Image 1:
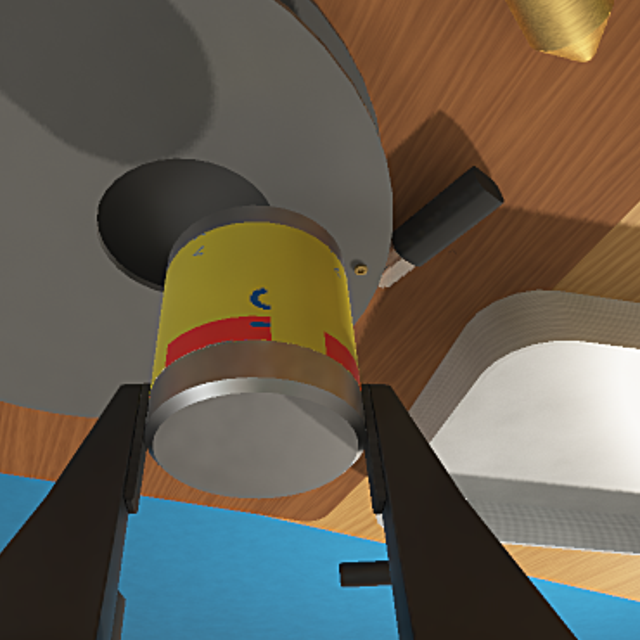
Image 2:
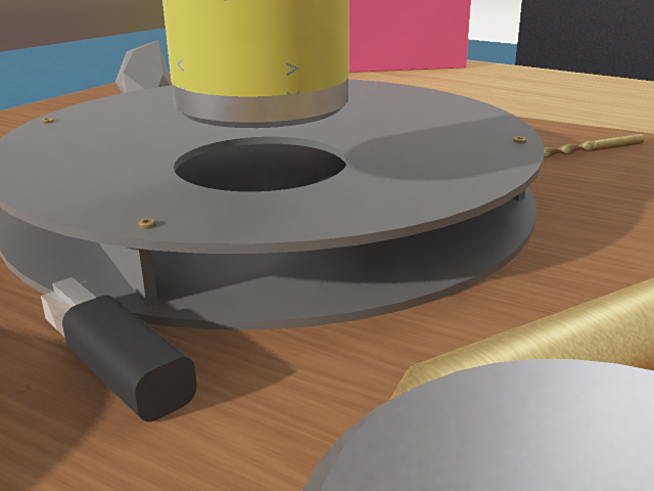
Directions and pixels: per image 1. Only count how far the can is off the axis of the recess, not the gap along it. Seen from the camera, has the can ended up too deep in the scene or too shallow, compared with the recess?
Too shallow

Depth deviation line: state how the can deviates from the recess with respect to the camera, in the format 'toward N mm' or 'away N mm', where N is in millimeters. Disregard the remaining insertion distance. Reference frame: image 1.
toward 9.2 mm

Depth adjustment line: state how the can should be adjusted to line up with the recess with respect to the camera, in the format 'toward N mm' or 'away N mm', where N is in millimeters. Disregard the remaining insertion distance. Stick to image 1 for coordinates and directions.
away 9.2 mm

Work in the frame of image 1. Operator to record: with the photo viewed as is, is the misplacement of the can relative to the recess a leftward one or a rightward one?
Rightward

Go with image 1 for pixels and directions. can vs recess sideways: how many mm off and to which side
20.2 mm, right

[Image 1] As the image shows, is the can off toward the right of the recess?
Yes
